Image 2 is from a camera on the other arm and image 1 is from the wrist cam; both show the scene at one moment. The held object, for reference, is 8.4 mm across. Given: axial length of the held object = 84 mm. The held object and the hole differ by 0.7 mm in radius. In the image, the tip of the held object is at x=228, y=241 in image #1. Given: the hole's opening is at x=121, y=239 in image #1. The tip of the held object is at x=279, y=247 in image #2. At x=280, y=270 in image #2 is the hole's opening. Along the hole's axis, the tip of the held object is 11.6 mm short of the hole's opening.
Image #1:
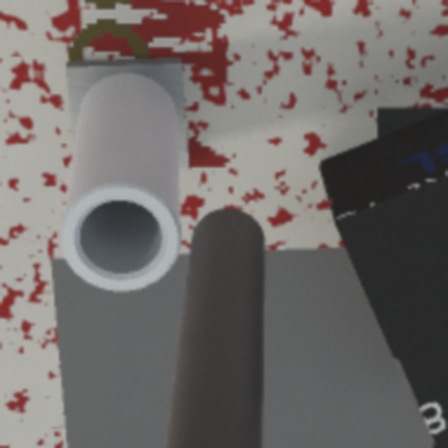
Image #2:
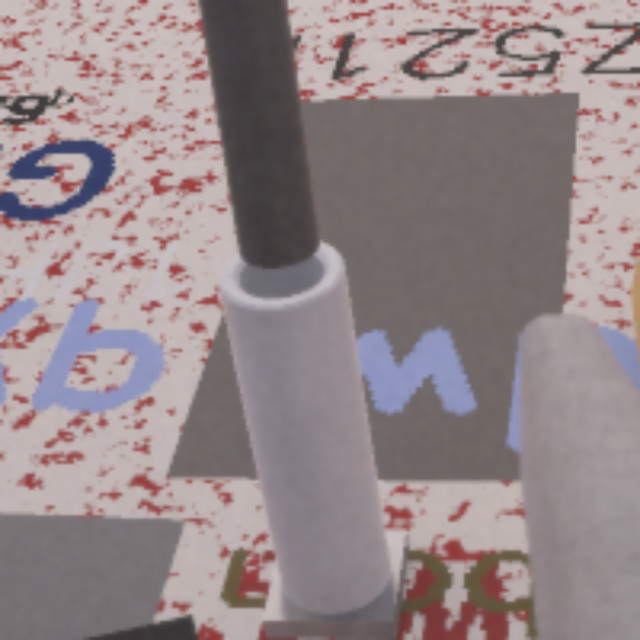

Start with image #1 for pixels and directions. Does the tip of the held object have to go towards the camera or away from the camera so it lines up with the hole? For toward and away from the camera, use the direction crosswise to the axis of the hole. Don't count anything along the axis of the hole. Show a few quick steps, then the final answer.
Image #1: tip at x=228, y=241, hole at x=121, y=239
Image #2: tip at x=279, y=247, hole at x=280, y=270
Let g be the gap along the axis, d the offset away from image #1's camera, and s the offset to the right in image #1
s ≈ 12.4 mm
In image #1 it looks -0.6 mm out along the axis: 0.38 g + 0.92 d - 0.08 s = -0.6
In image #2 it looks 2.3 mm out along the axis: 0.83 g + 0.17 d - 0.53 s = 2.3
Solving: g = 11.6 mm, d = -4.4 mm
So: away
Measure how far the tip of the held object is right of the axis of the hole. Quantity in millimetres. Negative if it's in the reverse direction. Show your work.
Tip at x=228, y=241, hole at x=121, y=239
Gap along the axis ≈ 11.6 mm
Pushed straight in, it lands at x=224, y=206
Its miss has a component of 104.3 px right
Scale that way ≈ 8.4 px/mm
Offset = 104.3 / 8.4 = 12.4 mm
So: 12.4
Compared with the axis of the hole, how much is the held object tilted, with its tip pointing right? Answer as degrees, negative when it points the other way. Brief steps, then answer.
Tip at x=228, y=241
30 mm back along its center line: x=220, y=359
If it were straight, that would be at x=240, y=357
The difference has a component of 20.4 px left
At about 10.41 px/mm, that's 20.4 / 10.41 = 2.0 mm
Its back end leans asin(2.0 / 30) = 4° that way, so its tip points right
So: 4
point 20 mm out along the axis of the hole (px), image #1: x=116, y=307
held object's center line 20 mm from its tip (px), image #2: x=252, y=68
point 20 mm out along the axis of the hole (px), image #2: x=254, y=115
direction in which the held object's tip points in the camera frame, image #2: [0.08, 0.89, 0.44]
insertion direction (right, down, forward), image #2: [0.09, 0.86, 0.50]
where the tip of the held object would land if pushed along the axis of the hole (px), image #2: x=295, y=337
